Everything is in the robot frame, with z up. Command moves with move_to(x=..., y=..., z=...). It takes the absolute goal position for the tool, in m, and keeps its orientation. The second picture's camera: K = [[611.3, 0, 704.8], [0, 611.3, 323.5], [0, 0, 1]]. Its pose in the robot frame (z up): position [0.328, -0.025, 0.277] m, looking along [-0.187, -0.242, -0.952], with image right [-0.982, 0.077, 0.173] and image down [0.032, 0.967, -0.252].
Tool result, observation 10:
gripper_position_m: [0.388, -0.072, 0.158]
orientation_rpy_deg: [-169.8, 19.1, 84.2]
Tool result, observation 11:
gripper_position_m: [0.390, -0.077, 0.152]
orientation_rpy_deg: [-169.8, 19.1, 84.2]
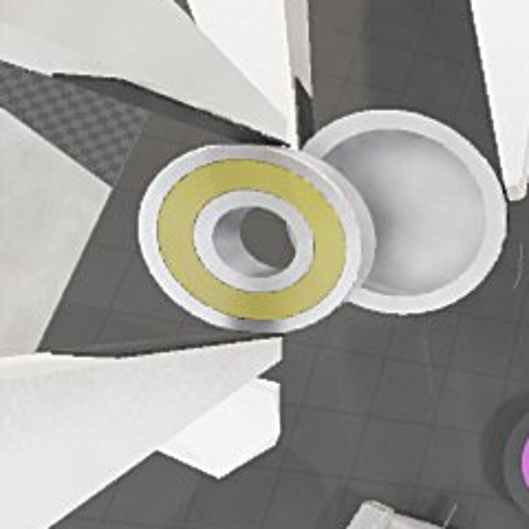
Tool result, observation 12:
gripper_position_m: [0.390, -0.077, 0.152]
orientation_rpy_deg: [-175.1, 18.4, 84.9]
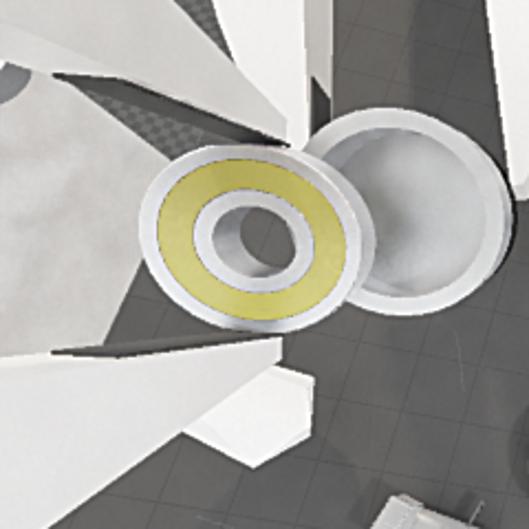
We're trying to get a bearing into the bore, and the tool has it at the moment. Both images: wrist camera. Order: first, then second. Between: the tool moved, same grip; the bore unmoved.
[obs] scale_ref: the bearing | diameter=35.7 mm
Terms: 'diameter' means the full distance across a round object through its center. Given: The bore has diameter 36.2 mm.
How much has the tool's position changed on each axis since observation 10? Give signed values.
[0.002, -0.005, -0.006]

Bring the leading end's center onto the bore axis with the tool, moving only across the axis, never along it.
move_to(x=0.368, y=-0.081, z=0.154)
